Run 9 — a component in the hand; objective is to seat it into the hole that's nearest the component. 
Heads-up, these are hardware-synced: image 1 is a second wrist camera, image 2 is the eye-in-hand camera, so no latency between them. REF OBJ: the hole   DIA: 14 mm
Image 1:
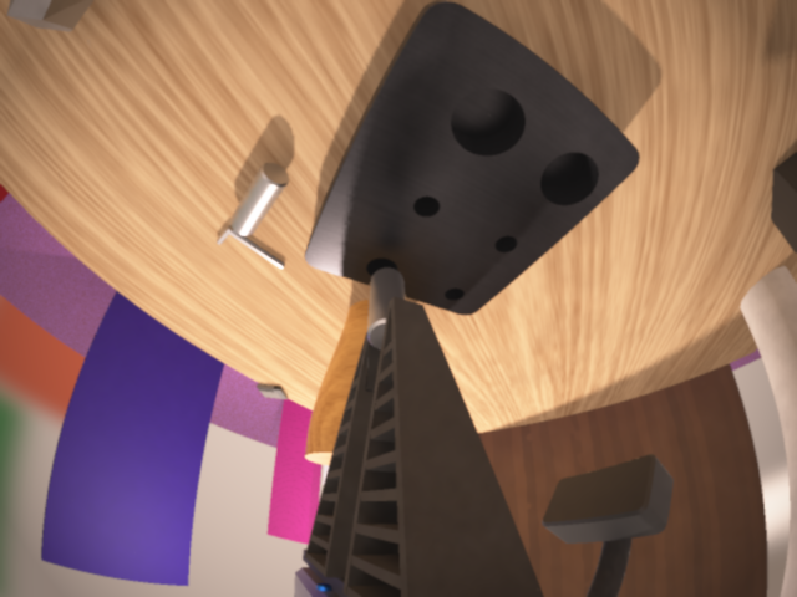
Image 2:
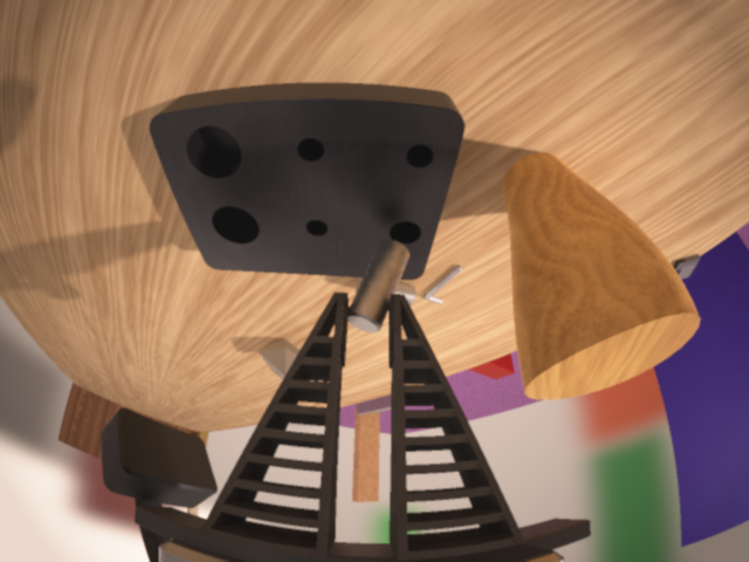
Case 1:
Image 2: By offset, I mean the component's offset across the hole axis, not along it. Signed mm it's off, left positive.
5.0 mm

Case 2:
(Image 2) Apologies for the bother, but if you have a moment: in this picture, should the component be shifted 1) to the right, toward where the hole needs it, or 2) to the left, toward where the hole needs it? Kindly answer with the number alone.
1

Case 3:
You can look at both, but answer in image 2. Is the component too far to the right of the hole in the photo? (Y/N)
N

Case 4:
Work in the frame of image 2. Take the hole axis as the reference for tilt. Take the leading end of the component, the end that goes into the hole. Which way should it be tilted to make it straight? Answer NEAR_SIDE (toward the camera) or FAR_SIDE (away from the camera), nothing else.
FAR_SIDE

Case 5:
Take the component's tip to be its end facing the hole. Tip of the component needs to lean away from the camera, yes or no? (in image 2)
Yes

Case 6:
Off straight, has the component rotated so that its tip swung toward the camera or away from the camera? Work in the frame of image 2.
Toward the camera

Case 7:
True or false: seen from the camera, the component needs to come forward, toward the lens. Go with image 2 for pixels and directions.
False

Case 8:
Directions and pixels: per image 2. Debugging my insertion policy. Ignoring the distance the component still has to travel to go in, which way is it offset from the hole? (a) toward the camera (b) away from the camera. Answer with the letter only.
a

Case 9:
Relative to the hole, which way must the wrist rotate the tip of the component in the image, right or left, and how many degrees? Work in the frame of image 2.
Left, 20 degrees

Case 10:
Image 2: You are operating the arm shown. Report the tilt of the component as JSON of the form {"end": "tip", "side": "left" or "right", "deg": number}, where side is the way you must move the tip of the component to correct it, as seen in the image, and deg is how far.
{"end": "tip", "side": "left", "deg": 20}

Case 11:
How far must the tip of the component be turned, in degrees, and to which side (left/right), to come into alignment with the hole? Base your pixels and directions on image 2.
20 degrees, left
